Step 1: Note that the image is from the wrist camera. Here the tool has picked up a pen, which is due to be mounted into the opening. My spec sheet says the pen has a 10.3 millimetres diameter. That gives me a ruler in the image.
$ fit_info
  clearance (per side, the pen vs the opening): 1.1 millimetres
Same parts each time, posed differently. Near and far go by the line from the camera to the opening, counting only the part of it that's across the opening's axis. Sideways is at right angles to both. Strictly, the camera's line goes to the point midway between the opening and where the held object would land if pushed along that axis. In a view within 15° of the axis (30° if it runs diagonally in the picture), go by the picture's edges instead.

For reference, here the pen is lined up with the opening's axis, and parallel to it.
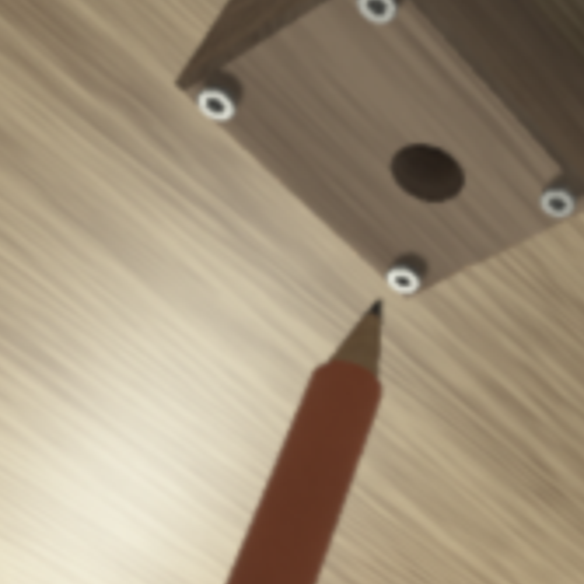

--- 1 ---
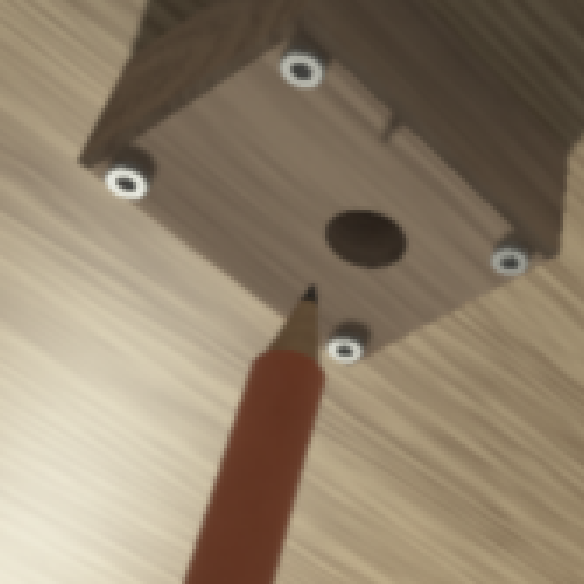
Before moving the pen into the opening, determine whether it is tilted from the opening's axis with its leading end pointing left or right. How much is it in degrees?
0°

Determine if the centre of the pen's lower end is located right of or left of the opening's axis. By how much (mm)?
Left, 5.7 mm

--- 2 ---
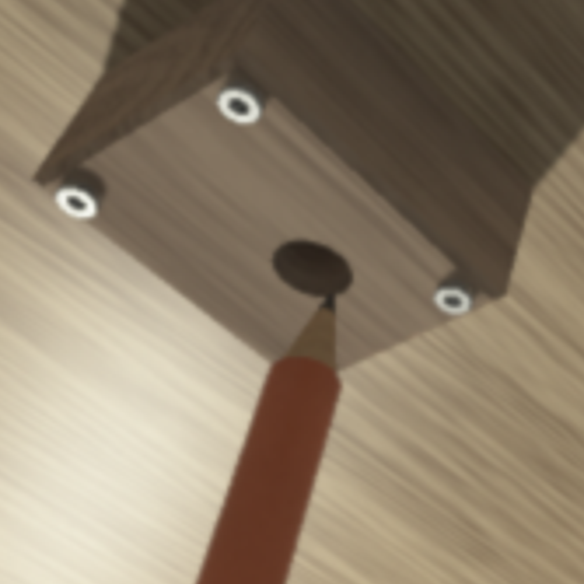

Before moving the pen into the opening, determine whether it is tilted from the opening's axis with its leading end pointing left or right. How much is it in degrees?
Left, 3°

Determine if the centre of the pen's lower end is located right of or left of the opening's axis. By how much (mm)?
Right, 4.0 mm

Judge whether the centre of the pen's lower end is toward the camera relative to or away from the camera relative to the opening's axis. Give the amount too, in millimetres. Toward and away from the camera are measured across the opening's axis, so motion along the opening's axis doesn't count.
Toward, 5.3 mm

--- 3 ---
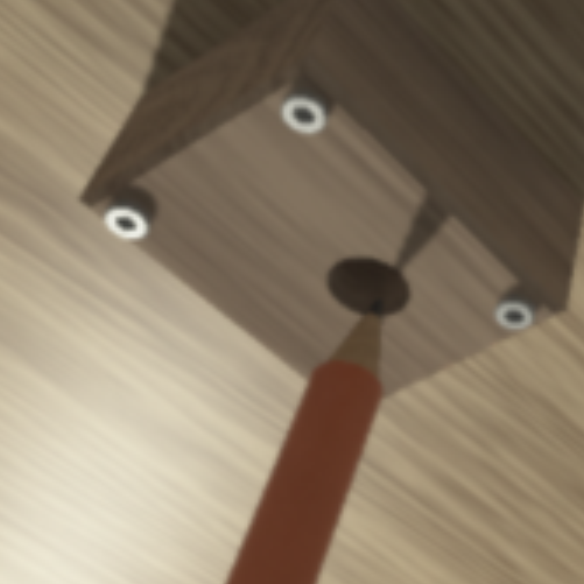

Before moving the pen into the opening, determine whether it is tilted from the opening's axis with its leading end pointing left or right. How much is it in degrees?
Right, 2°

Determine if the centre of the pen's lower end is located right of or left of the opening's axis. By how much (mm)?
Right, 2.1 mm

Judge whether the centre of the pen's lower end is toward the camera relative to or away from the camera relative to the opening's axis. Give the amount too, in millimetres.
Away, 0.1 mm

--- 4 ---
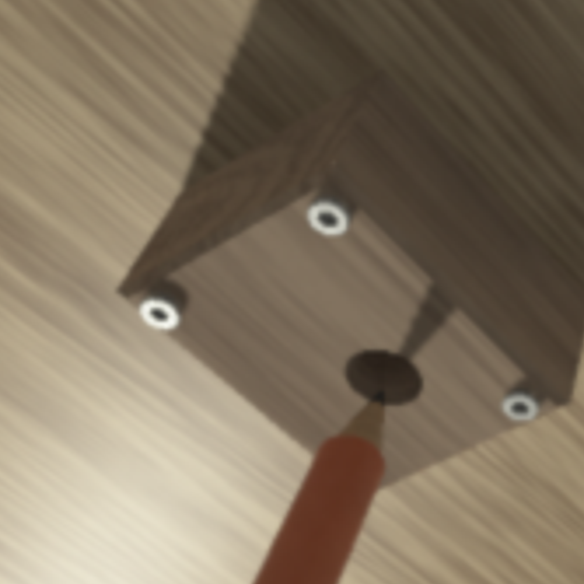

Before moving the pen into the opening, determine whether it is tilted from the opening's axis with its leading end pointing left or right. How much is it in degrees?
Right, 2°

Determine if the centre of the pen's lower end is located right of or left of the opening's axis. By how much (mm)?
Right, 0.6 mm

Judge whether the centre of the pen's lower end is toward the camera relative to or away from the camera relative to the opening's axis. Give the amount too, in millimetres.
Away, 2.0 mm

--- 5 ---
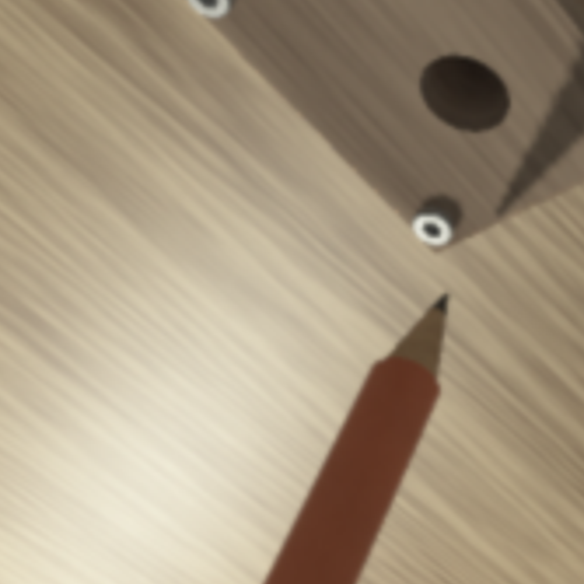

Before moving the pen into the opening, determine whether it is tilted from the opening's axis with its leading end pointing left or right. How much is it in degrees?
Right, 2°

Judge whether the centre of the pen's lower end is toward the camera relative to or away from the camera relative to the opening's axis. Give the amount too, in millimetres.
Away, 30.9 mm
